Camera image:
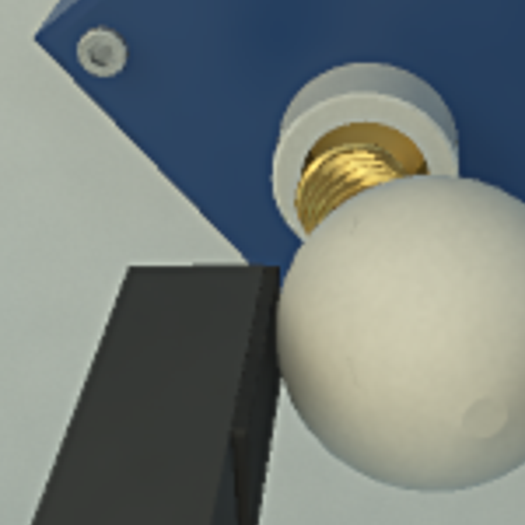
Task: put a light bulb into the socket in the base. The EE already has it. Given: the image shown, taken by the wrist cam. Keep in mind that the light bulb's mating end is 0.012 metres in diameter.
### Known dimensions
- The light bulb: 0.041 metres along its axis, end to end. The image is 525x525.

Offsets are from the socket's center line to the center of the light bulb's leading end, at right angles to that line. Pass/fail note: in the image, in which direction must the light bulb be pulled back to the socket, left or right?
Right
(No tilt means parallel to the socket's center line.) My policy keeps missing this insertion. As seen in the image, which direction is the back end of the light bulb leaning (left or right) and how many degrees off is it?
Right, 17 degrees
